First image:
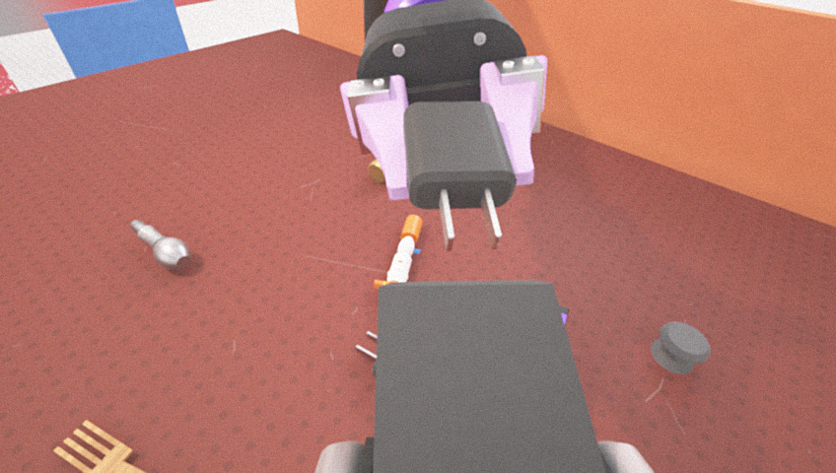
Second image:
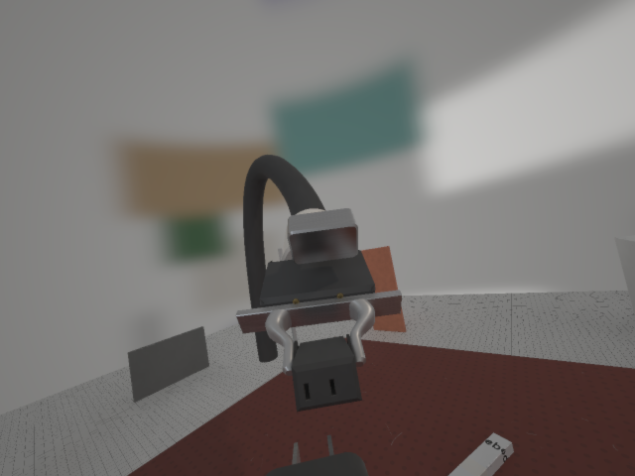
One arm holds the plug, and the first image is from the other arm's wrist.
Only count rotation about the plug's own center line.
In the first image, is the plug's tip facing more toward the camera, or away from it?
toward
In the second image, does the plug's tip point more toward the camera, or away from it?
away
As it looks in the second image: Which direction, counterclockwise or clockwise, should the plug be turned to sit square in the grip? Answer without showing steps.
clockwise
